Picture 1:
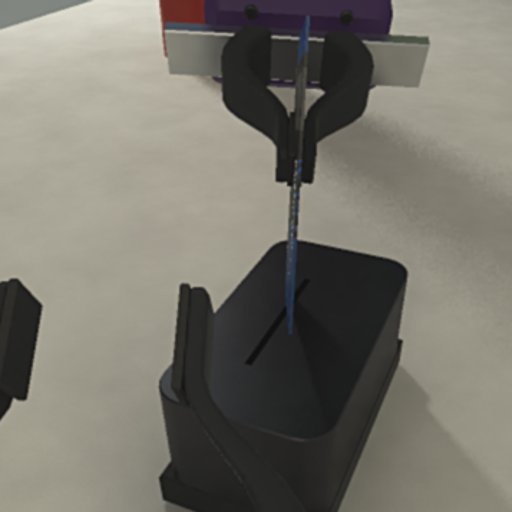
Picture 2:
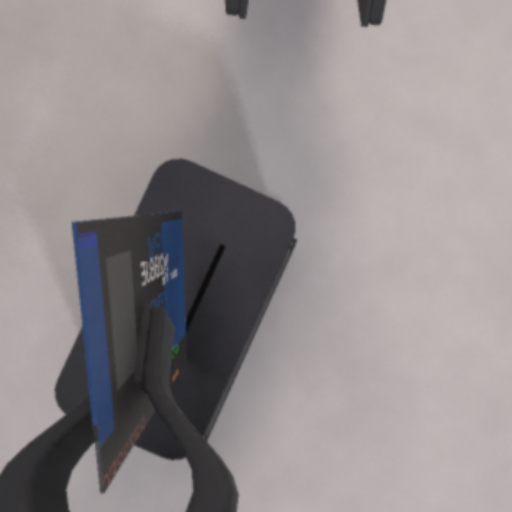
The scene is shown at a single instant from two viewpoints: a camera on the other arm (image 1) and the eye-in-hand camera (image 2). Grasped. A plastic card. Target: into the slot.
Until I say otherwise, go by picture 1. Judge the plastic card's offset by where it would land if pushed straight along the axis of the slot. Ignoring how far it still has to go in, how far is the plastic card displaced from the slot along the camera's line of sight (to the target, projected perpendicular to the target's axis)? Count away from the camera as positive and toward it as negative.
-6.9 mm
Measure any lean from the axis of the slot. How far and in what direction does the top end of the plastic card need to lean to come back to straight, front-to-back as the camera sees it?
19° toward the camera
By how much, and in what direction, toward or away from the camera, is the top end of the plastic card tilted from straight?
19° away from the camera
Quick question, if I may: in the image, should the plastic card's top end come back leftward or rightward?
It should come back 2° leftward.
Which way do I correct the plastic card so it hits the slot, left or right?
left
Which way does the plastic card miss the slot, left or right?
right
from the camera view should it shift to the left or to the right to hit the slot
to the left
